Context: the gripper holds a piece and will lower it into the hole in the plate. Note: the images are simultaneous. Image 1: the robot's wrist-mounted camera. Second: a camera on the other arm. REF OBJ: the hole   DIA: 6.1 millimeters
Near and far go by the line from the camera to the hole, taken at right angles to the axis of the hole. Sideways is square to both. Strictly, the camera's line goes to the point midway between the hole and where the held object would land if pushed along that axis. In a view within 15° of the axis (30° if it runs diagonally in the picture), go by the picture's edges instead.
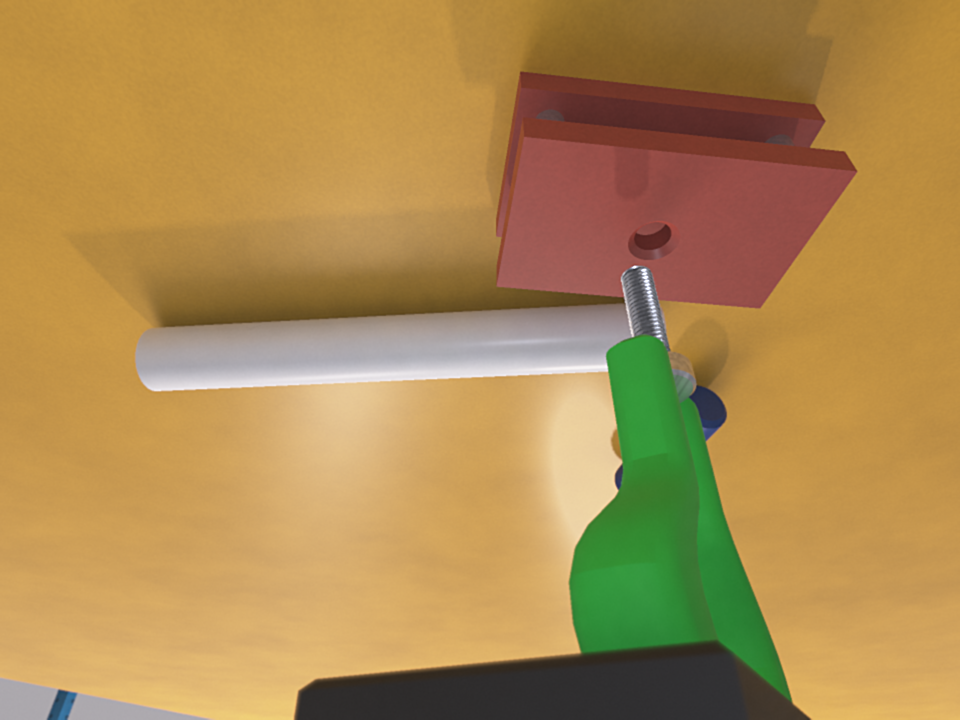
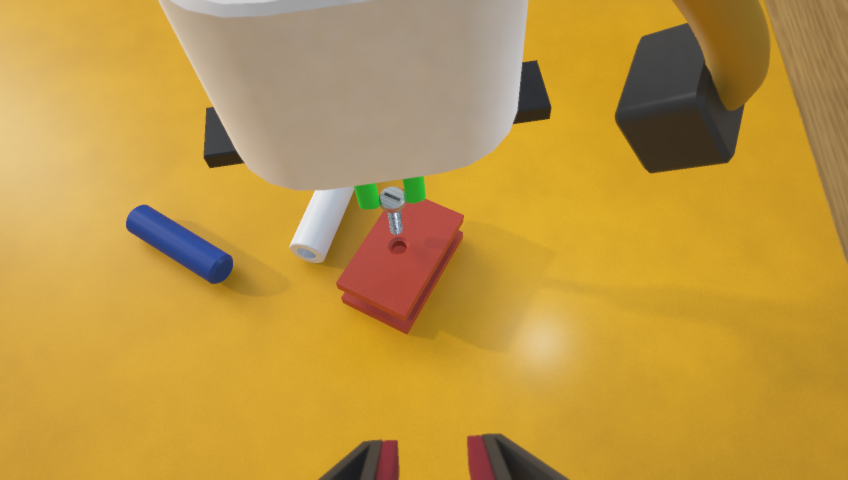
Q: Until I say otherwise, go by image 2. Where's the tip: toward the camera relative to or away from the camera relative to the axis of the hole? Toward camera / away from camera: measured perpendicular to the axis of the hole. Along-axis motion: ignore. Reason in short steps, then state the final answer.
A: Image 2: tip at (396, 229), hole at (398, 246)
Image 1: tip at (636, 275), hole at (653, 241)
Let g be the gap along the axis, d the offset away from image 2's camera, and s the offset to the right in image 2
s ≈ -0.1 mm
In image 2 it looks 6.4 mm out along the axis: 0.49 g + 0.87 d = 6.4
In image 1 it looks 4.5 mm out along the axis: 0.69 g + 0.08 d - 0.72 s = 4.5
Solving: g = 6.0 mm, d = 4.0 mm
Answer: away
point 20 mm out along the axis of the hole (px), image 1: (677, 334)
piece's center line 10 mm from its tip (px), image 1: (646, 322)
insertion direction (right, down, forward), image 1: [0.01, -0.79, 0.61]
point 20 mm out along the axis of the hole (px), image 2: (395, 219)
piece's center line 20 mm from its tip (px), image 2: (392, 201)
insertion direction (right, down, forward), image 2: [0.03, 0.49, 0.87]
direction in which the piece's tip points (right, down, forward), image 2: [0.03, 0.49, 0.87]
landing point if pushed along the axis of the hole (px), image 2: (397, 237)
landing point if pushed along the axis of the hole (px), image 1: (630, 250)
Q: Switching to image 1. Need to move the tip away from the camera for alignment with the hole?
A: no
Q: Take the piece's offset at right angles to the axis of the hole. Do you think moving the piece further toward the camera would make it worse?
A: No
